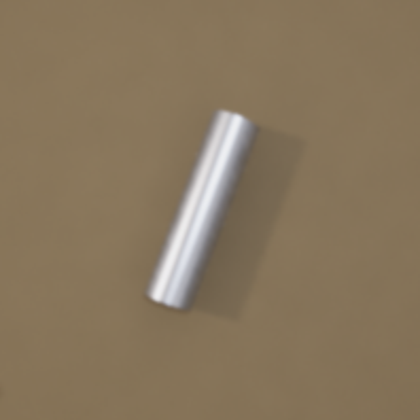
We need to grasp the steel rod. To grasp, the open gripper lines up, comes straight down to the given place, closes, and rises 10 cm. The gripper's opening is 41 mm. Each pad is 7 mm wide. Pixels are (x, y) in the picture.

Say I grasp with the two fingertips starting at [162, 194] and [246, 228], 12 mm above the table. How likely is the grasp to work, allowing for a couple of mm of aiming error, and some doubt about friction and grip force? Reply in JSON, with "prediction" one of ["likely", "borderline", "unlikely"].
{"prediction": "likely"}
